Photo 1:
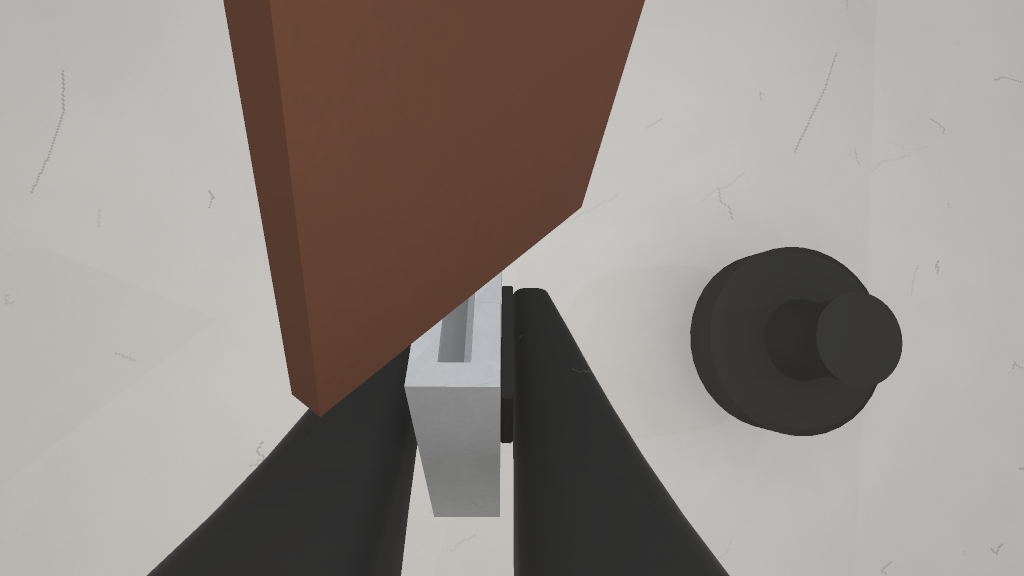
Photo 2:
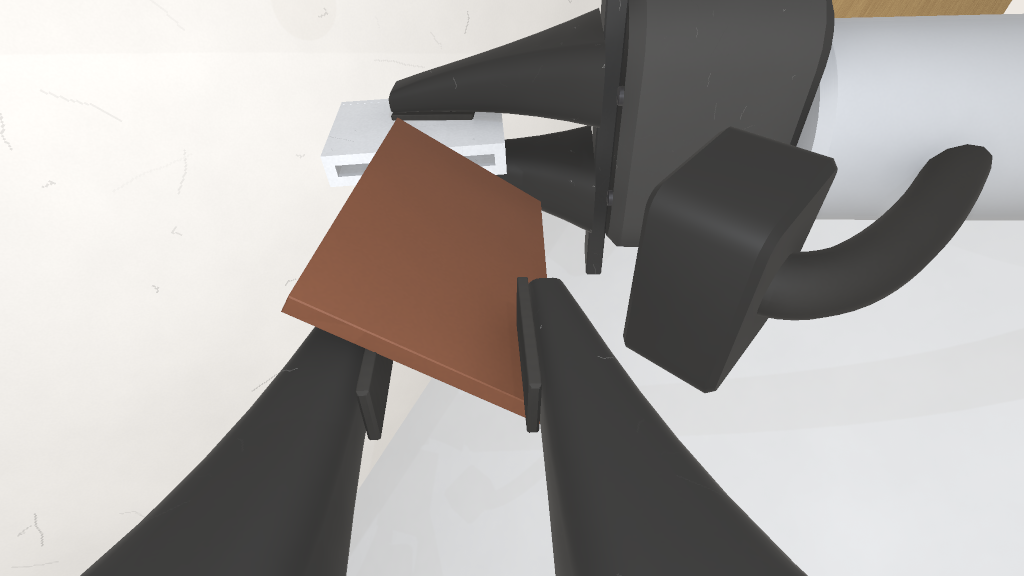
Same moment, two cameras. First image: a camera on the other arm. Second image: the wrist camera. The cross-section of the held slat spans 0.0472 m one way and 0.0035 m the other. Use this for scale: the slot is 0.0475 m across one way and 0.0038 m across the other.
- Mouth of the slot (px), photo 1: (465, 230)
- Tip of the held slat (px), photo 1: (473, 278)
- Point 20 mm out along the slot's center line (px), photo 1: (457, 98)
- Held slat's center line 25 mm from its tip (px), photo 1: (510, 56)
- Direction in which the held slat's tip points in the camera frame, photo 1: [-0.17, 0.74, 0.65]
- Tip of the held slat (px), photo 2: (469, 166)
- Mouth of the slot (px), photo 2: (415, 165)
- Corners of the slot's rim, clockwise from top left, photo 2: (334, 165), (494, 153), (495, 165), (338, 177)
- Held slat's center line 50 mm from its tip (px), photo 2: (451, 257)
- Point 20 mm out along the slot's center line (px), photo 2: (410, 203)
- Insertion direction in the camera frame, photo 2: [-0.06, -0.69, 0.72]
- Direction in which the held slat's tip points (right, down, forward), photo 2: [0.01, -0.57, 0.82]
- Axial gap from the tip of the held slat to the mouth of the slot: 6.2 mm
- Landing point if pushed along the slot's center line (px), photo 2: (469, 155)
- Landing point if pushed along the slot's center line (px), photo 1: (475, 313)
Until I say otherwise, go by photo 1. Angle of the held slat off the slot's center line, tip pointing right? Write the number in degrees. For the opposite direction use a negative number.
-9.2
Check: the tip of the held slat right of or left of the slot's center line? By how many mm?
Right, 0.7 mm
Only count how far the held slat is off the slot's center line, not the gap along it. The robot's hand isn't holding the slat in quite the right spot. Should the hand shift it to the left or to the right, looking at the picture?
It should shift it to the left.
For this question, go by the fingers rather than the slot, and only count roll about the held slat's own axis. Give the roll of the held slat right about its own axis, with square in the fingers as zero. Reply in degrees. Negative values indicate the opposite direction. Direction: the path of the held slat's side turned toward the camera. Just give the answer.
-32.0
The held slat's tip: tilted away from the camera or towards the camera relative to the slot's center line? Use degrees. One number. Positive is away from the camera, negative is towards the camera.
-3.0
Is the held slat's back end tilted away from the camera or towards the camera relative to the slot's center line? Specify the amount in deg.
Away, 3.0°
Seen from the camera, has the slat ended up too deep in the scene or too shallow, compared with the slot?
Too shallow
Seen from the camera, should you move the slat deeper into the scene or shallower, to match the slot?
Deeper
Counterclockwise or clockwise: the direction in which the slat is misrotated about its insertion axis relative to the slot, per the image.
clockwise
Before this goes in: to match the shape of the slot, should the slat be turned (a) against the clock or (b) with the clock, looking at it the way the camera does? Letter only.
a
